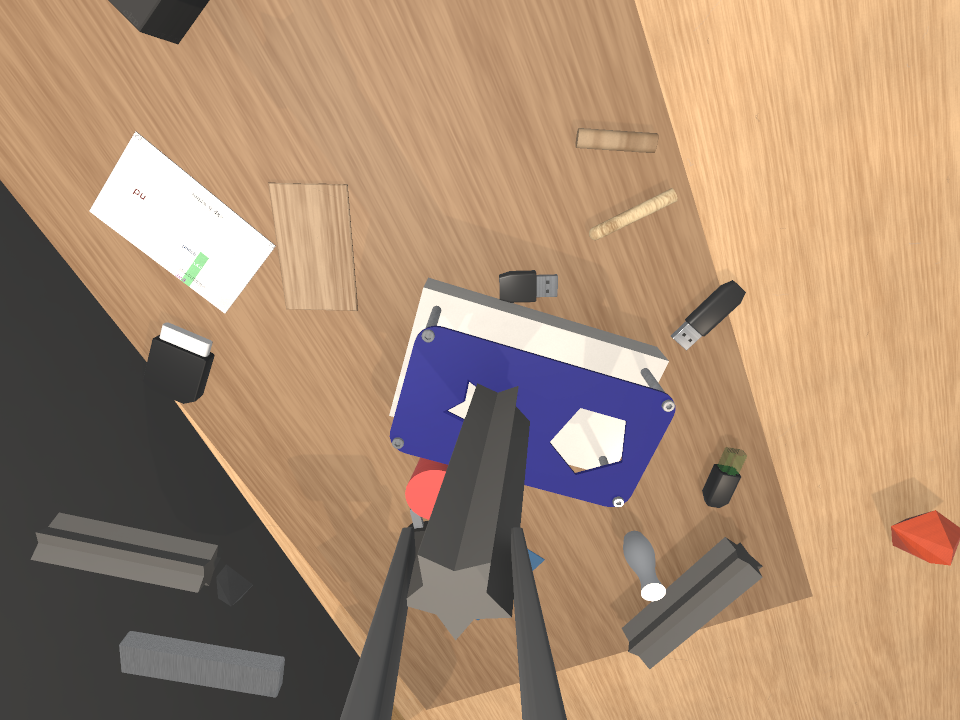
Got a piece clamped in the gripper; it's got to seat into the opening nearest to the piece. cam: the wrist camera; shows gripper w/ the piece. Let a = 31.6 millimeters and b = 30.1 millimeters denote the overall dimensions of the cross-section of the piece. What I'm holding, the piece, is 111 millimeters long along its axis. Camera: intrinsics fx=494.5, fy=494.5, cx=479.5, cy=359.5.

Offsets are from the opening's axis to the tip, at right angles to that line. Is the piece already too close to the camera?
Yes
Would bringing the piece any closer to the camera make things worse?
Yes
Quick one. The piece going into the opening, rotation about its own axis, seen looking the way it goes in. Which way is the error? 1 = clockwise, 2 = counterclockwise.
2
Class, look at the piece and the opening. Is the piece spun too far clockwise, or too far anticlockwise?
anticlockwise
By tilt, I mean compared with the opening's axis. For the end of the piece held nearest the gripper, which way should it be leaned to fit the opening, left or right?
right
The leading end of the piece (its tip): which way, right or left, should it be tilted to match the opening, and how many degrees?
Left, 7°
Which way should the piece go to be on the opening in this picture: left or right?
left
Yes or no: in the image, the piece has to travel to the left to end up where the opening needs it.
Yes
